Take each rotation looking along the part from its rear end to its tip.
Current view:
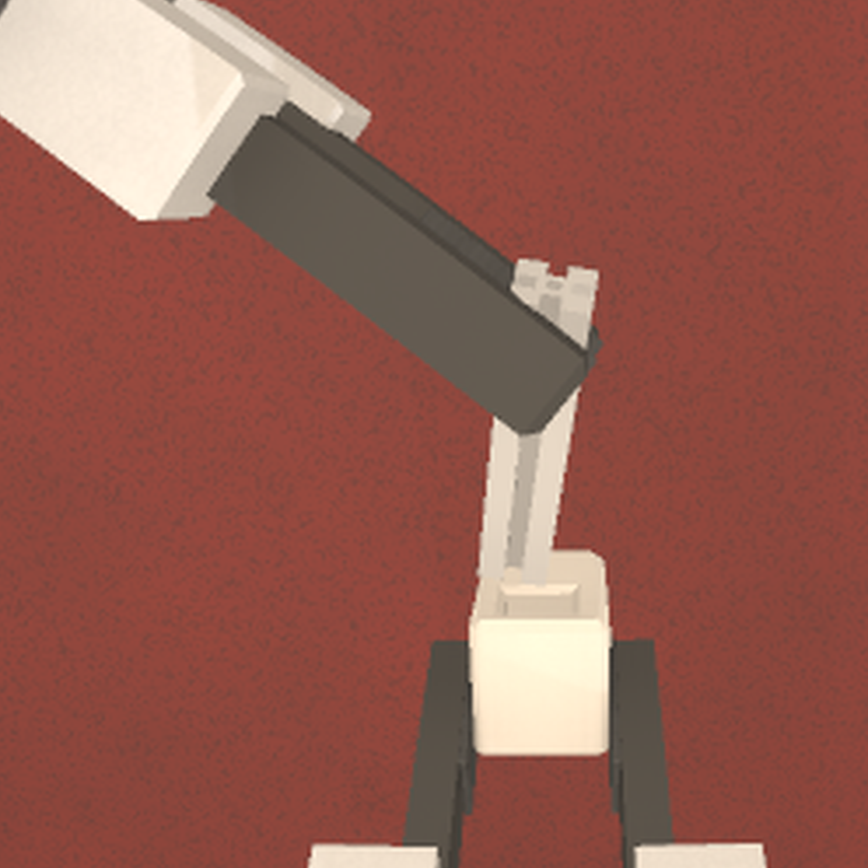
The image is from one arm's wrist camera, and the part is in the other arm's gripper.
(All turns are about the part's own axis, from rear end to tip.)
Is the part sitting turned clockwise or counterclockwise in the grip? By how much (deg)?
3 degrees counterclockwise
